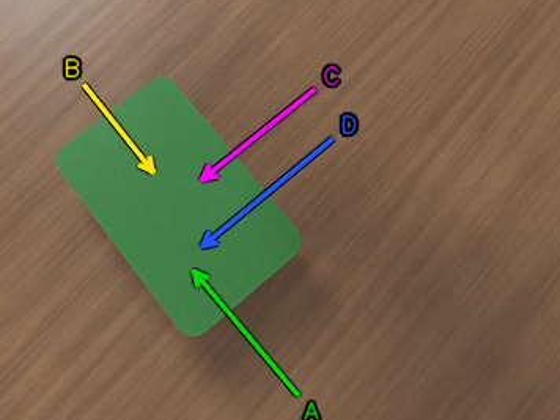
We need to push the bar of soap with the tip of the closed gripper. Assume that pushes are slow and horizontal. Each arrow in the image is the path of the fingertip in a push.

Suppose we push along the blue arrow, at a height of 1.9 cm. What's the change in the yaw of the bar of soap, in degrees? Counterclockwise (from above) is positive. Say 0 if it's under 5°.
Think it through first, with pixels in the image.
The push goes from [331, 139] to [202, 245].
In the image, it goes mostly left.
The center of mass is at [177, 202].
The push's line passes below the center of mass.
Pushing left, below the center of mass, turns it clockwise.
Answer: -34
